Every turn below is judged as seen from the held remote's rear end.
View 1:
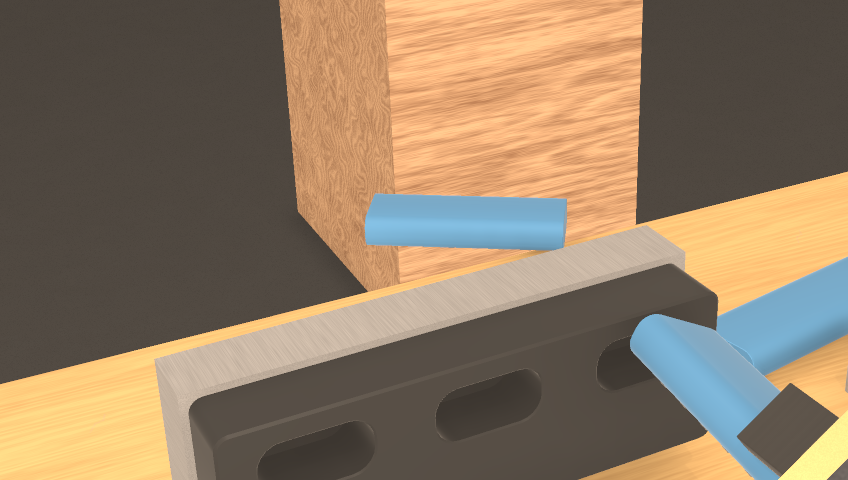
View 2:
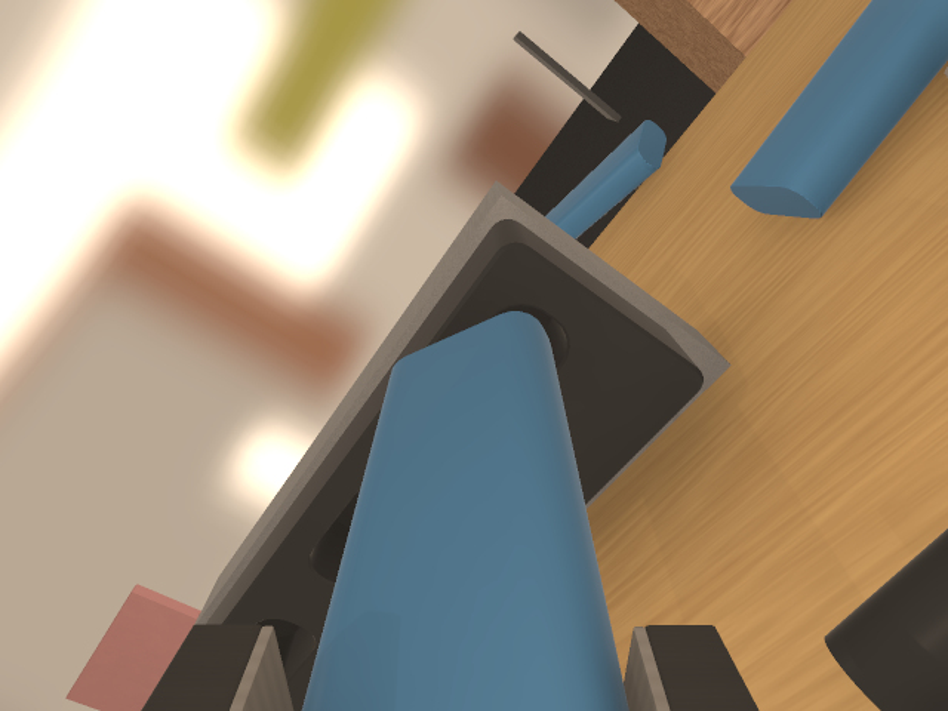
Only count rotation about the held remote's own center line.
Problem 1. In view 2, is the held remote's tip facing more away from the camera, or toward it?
away
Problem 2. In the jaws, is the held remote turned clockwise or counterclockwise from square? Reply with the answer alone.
counterclockwise
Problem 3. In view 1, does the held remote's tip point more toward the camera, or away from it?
away
